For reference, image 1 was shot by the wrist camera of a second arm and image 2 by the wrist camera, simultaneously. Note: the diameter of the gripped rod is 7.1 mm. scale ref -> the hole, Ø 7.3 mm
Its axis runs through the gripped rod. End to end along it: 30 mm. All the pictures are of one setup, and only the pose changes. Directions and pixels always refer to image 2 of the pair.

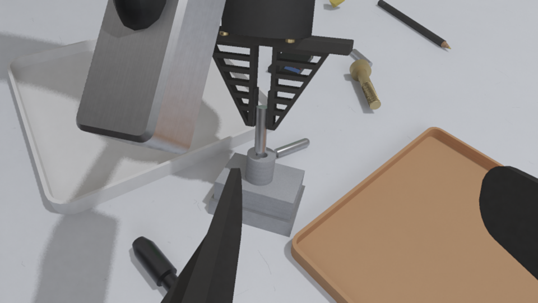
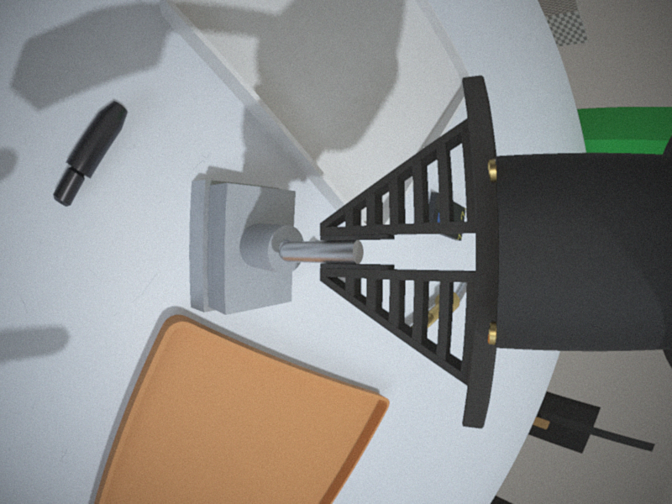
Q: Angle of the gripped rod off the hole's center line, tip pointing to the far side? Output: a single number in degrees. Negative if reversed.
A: -7
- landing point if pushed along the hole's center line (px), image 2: (275,251)
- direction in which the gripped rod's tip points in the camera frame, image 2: [-0.85, 0.00, 0.52]

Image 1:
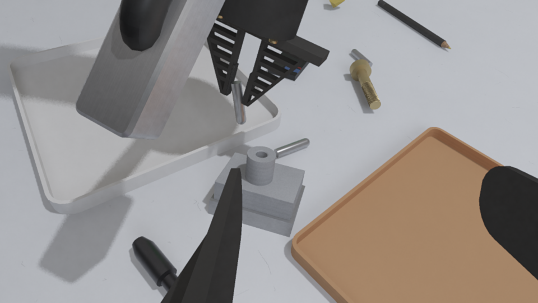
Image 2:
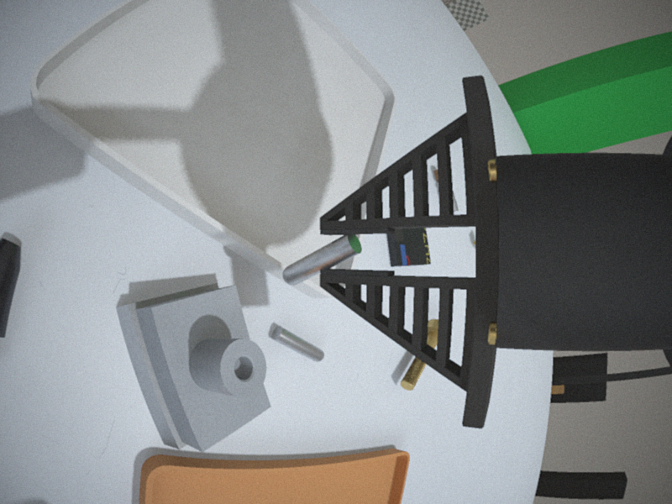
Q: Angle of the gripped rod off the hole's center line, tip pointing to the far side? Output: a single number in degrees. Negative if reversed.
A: 2
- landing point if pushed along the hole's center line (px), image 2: (281,279)
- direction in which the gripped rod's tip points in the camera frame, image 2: [-0.77, 0.40, 0.49]

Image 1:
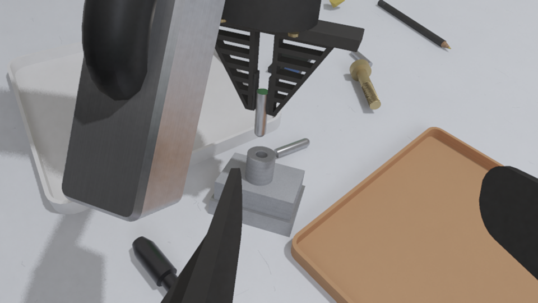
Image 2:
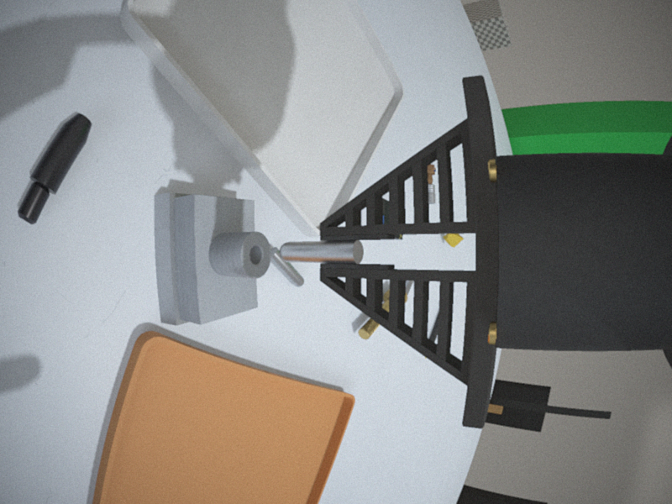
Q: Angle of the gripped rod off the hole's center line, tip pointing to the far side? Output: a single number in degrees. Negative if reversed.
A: 5
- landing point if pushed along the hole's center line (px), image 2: (250,251)
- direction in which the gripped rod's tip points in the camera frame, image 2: [-0.85, 0.00, 0.52]

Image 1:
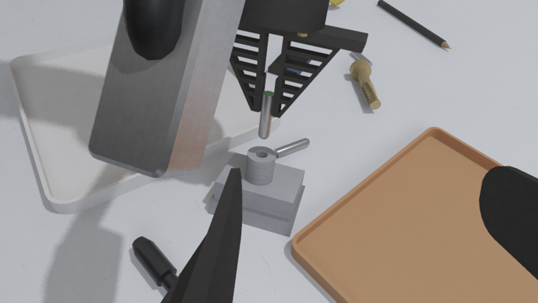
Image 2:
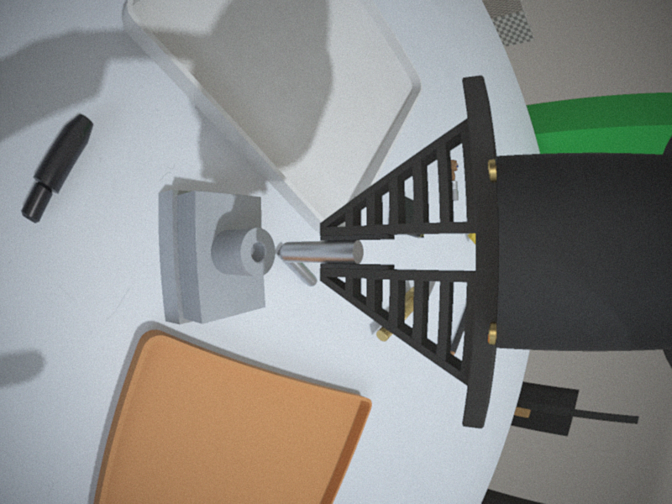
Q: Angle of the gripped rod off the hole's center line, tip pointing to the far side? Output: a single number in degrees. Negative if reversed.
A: 0
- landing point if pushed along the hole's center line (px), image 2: (259,251)
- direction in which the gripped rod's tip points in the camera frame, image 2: [-0.85, 0.00, 0.52]

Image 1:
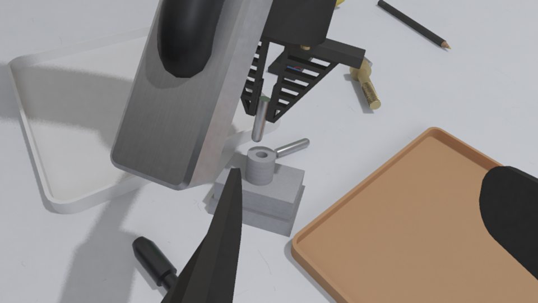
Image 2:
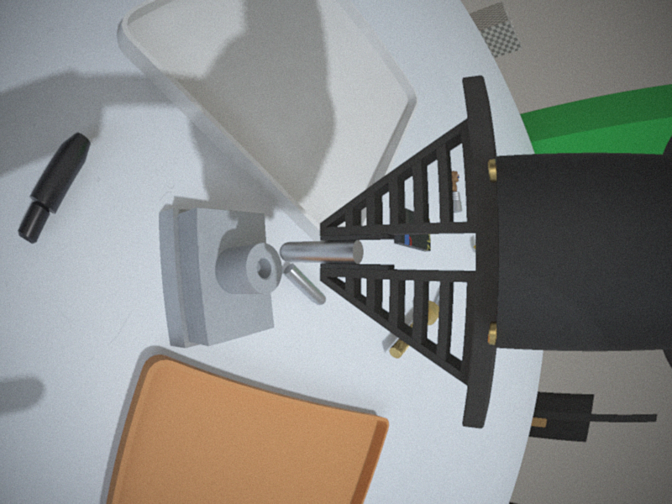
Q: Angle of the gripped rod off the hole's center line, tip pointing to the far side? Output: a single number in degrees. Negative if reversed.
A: 0
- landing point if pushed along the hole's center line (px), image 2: (268,253)
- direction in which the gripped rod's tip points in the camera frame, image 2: [-0.85, 0.00, 0.52]
